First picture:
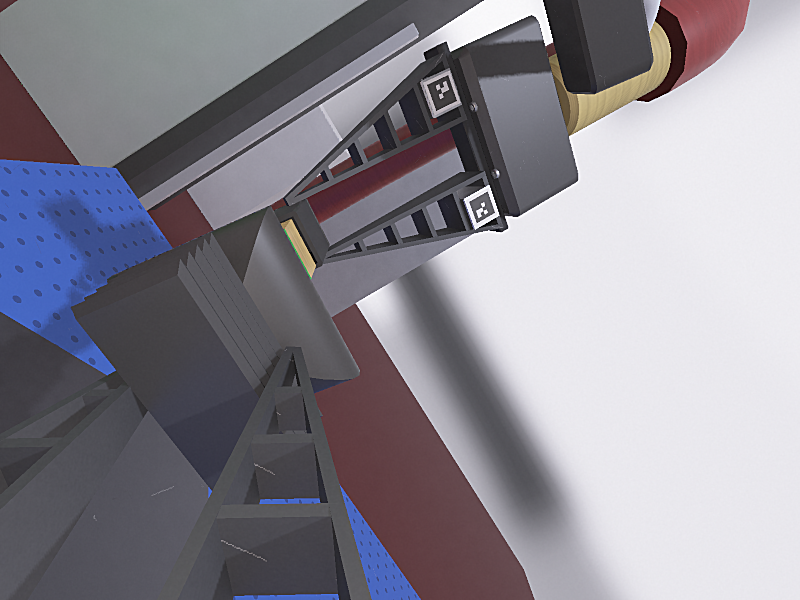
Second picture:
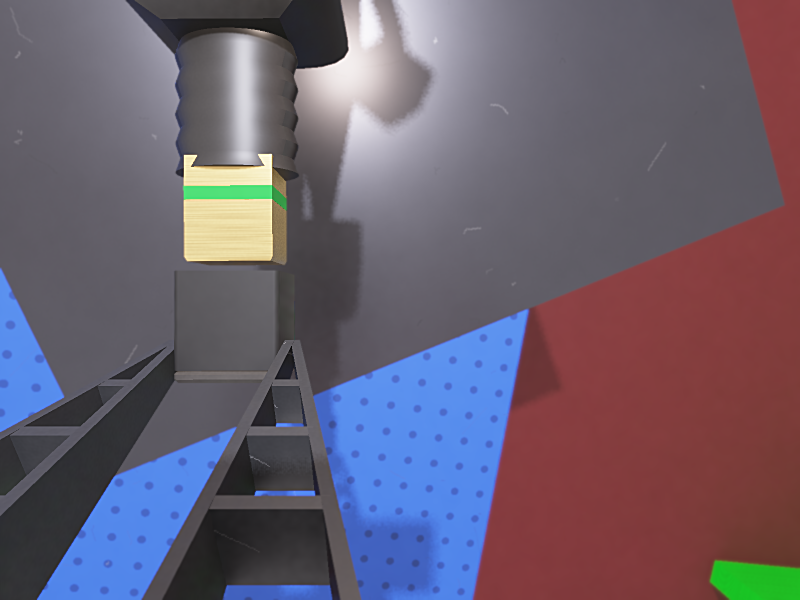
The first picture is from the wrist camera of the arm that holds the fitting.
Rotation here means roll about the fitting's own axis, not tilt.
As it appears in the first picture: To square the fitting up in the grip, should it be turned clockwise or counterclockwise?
clockwise
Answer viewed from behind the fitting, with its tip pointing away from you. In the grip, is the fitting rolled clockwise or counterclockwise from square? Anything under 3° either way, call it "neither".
counterclockwise
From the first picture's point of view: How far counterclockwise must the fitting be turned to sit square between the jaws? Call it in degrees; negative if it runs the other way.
-23
